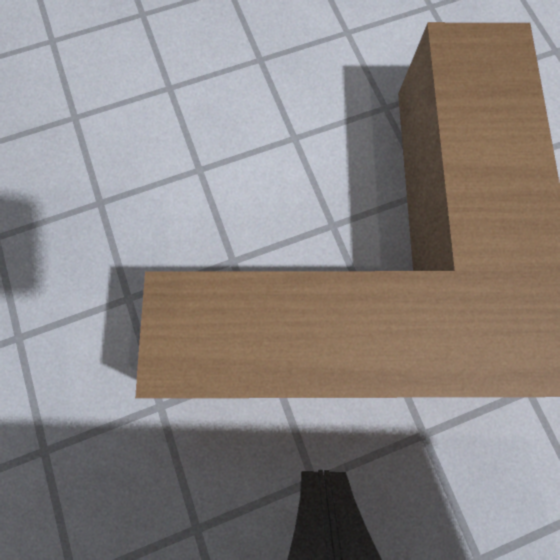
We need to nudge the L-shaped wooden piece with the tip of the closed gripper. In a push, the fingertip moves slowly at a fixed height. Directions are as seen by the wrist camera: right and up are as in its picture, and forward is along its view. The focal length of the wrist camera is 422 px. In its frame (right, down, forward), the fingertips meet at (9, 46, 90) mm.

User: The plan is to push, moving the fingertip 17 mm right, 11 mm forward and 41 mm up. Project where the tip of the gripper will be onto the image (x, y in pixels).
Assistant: (387, 300)

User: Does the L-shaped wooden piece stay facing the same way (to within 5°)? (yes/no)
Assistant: yes

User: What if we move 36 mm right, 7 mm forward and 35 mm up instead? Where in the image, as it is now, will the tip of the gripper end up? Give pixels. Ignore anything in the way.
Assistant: (476, 326)

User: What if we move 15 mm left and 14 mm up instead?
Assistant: (249, 430)

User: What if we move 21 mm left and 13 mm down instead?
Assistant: (223, 557)
